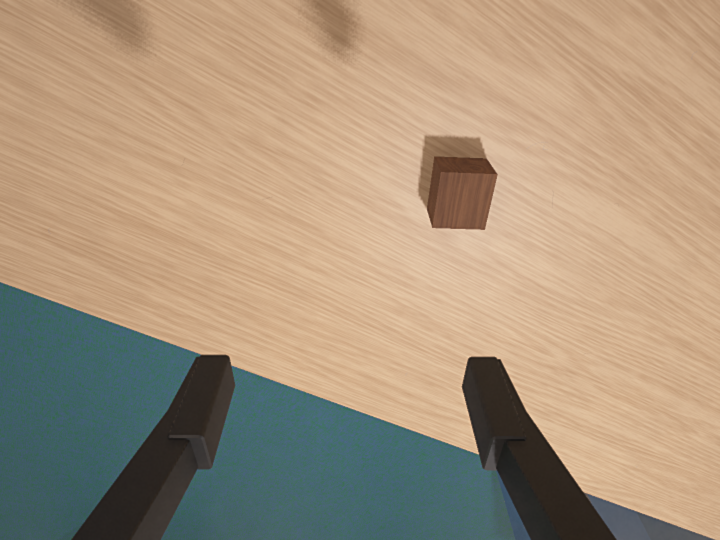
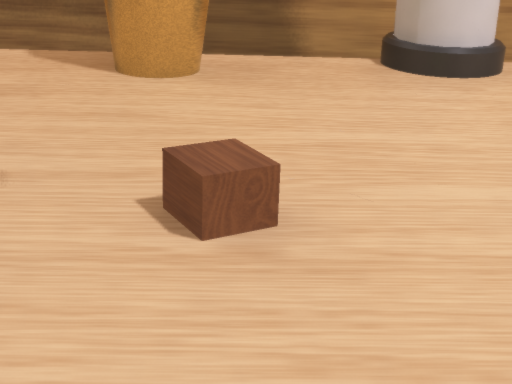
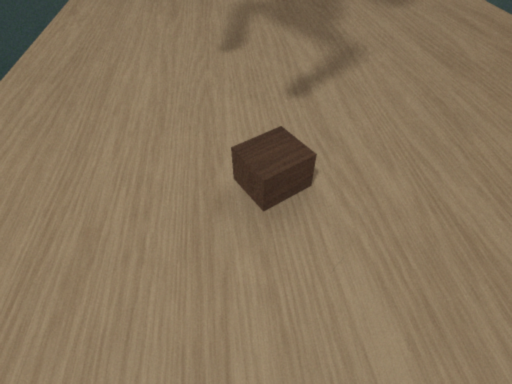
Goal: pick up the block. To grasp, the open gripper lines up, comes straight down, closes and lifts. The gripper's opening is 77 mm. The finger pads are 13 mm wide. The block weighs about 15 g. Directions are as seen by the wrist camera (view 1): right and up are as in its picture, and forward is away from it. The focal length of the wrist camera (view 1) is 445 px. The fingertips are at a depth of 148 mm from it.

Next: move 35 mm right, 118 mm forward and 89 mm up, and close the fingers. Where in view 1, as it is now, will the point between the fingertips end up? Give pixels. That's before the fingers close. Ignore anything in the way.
(413, 178)

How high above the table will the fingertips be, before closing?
0 mm

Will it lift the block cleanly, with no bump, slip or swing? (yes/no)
no

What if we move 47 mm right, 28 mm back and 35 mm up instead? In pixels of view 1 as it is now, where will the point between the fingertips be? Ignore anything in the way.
(520, 263)

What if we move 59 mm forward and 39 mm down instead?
(352, 426)
